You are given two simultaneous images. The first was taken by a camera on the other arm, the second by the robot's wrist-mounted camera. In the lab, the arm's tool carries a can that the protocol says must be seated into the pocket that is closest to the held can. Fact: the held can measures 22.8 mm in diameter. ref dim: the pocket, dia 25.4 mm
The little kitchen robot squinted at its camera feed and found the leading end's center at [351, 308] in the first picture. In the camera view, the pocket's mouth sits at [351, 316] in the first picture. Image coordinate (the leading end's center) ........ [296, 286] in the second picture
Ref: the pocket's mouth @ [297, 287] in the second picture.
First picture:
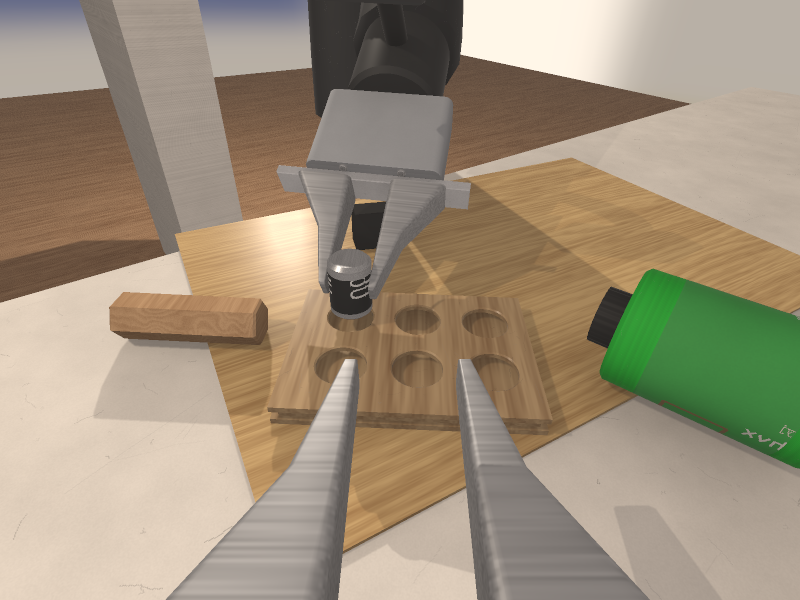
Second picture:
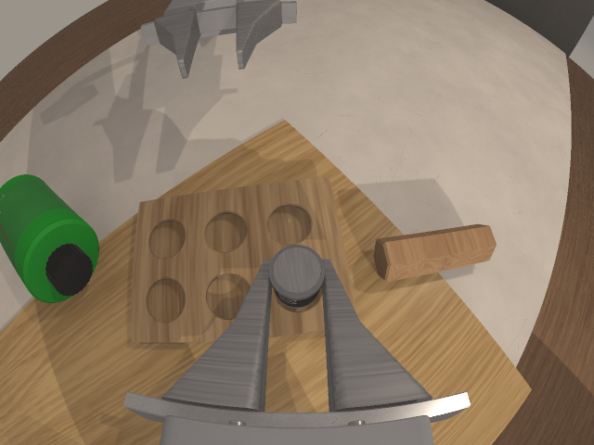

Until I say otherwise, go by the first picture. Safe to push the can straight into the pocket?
Yes. It's lined up and straight, so slide it straight in.
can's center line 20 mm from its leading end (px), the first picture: [350, 279]
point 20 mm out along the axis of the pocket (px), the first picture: [349, 287]
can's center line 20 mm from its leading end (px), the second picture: [297, 277]
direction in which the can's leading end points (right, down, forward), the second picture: [0.00, 0.42, 0.91]
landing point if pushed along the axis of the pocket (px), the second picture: [296, 288]
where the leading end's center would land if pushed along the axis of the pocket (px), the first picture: [352, 315]
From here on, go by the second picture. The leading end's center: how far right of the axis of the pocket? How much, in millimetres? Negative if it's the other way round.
-0.5
